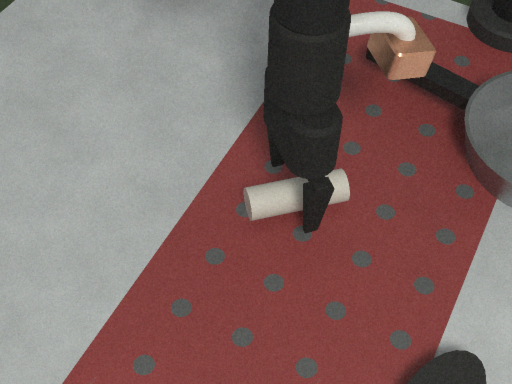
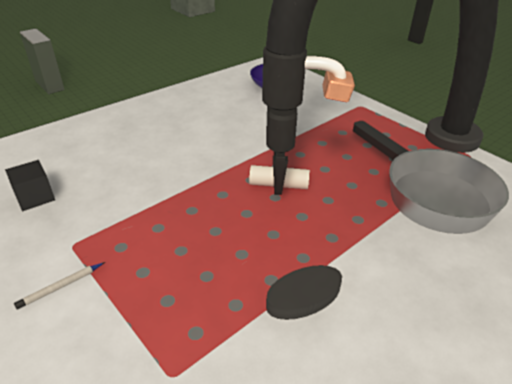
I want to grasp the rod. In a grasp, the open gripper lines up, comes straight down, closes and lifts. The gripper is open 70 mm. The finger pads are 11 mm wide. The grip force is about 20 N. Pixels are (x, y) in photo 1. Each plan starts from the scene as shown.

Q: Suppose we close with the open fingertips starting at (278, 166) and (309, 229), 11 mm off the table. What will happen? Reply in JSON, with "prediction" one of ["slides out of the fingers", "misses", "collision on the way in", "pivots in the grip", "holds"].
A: {"prediction": "holds"}

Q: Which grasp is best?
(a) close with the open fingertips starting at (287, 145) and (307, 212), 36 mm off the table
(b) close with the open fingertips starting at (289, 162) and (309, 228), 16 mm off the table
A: (b)

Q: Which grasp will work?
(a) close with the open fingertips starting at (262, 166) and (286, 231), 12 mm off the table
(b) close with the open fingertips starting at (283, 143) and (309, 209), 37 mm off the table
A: (a)

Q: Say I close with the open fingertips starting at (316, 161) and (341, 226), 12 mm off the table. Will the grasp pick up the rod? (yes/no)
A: yes

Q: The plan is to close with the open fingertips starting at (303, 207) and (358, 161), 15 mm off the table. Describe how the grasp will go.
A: A finger hits the rod on the way in.

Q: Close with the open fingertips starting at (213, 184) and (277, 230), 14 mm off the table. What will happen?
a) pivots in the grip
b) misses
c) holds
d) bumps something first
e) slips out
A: e

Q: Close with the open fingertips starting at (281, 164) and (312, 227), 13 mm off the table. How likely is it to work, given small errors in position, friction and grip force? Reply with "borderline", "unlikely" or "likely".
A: likely

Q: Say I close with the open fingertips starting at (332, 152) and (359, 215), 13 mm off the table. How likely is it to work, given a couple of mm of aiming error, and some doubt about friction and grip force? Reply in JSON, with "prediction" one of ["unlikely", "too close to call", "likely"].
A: {"prediction": "too close to call"}
